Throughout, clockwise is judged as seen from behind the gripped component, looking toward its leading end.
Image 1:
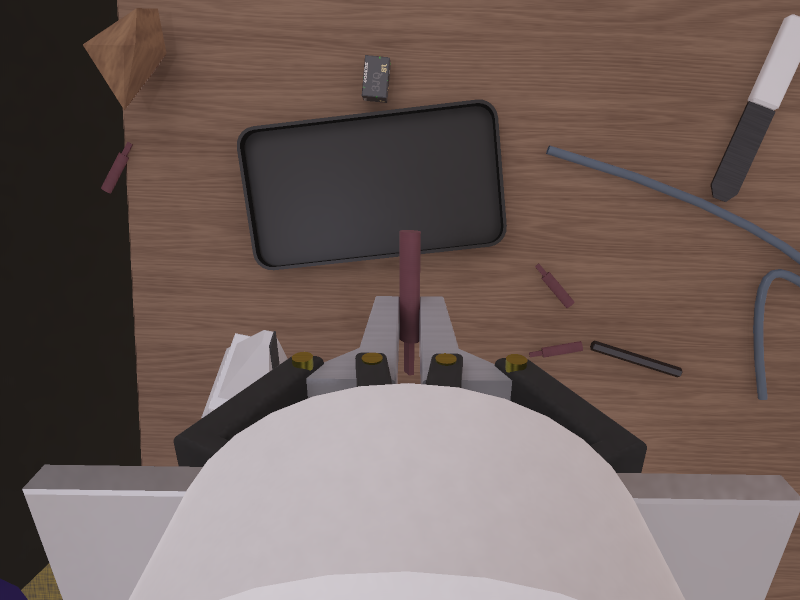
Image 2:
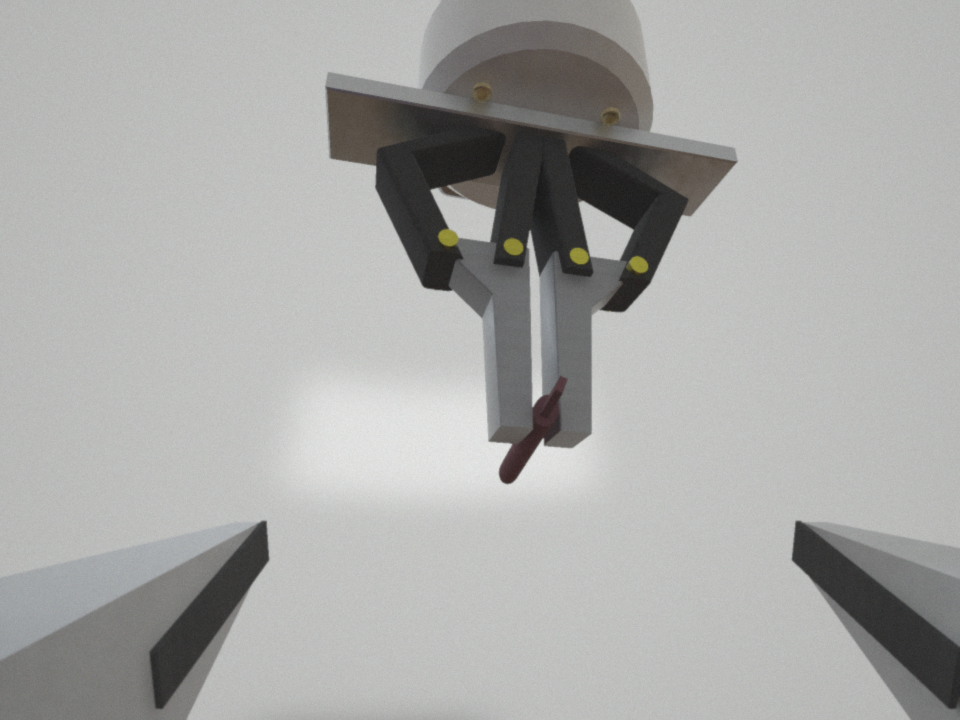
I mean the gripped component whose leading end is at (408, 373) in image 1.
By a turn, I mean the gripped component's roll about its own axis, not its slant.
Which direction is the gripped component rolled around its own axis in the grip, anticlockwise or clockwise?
Anticlockwise
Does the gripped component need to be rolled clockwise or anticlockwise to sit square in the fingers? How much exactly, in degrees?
23 degrees clockwise
